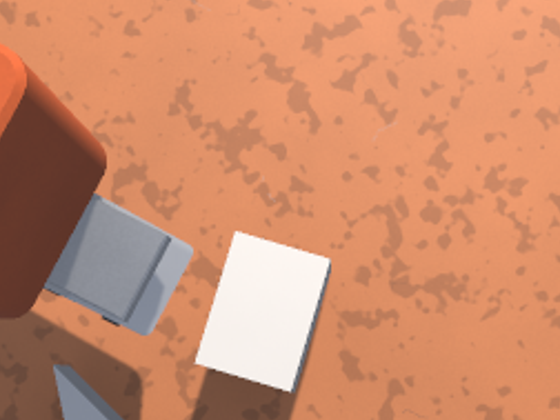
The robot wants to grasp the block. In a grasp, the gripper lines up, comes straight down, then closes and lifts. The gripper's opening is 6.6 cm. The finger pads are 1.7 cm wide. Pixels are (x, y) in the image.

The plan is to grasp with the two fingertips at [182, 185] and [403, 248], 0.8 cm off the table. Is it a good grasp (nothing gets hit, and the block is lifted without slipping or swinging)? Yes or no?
No
